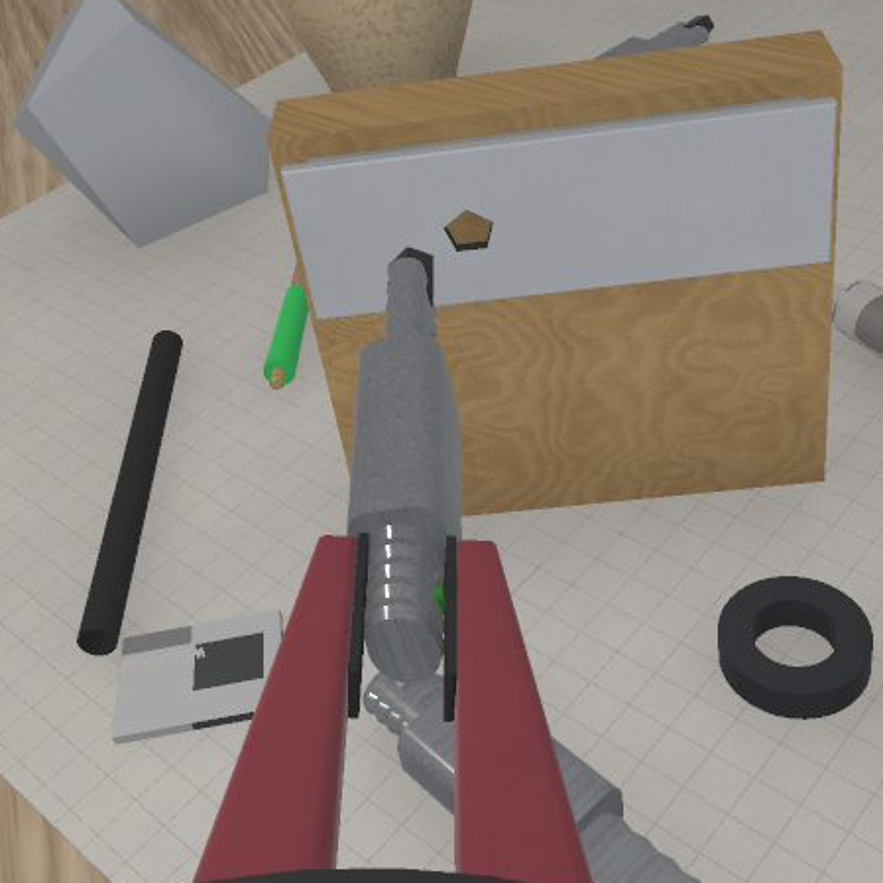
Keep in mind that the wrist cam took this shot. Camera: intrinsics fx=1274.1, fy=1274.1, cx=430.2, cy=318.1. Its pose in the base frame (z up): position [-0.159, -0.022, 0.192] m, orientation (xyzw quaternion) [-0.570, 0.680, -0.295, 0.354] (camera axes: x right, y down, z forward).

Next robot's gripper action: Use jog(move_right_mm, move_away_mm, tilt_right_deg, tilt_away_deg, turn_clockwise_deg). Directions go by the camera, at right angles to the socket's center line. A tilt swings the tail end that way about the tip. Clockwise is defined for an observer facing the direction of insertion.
jog(9.6, 0.9, 0, -3, 4)
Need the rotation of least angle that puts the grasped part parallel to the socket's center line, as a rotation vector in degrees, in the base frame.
[0, 3, 0]
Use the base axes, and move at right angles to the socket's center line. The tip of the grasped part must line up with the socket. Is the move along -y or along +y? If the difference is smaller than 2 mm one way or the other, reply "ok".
-y
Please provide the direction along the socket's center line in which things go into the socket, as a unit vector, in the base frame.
[0.99, -0.11, 0.00]
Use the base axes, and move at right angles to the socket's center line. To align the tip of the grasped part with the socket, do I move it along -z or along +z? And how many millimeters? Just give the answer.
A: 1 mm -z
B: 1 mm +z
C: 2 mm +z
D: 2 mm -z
D
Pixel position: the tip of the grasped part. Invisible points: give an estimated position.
[412, 264]
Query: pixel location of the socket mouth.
[469, 232]
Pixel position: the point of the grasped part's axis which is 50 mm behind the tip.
[407, 482]
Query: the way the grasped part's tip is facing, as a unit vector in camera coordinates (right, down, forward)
[0.00, -0.63, 0.78]
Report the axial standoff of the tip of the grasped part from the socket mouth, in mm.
12 mm
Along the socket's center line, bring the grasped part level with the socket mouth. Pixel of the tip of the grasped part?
[414, 227]
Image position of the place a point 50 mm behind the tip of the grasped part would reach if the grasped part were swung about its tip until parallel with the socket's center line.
[404, 468]
